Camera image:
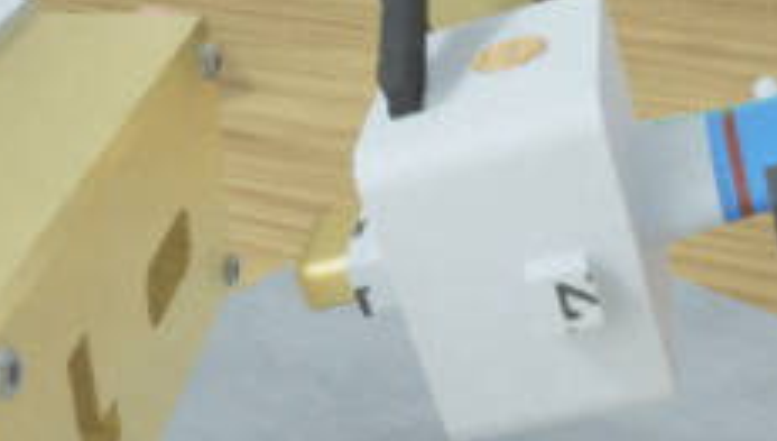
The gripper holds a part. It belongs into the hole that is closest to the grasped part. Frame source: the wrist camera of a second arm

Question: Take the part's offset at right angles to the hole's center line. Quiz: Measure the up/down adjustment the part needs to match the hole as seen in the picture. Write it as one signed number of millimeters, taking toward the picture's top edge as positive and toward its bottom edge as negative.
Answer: -1.5 mm
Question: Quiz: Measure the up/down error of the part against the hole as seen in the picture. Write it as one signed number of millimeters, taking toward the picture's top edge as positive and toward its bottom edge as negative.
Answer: +1.5 mm
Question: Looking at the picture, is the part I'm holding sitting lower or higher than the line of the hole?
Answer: higher
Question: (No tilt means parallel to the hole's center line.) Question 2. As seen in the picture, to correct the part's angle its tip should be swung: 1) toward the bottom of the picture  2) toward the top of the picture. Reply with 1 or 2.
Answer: 2
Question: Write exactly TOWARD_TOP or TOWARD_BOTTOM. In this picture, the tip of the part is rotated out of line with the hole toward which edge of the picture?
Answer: TOWARD_BOTTOM
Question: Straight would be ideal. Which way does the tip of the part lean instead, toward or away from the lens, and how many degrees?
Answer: Away from the lens, 8°
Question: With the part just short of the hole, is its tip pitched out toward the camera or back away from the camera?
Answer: Back away from the camera
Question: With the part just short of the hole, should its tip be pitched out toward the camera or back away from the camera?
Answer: Out toward the camera
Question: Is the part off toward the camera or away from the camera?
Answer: away from the camera
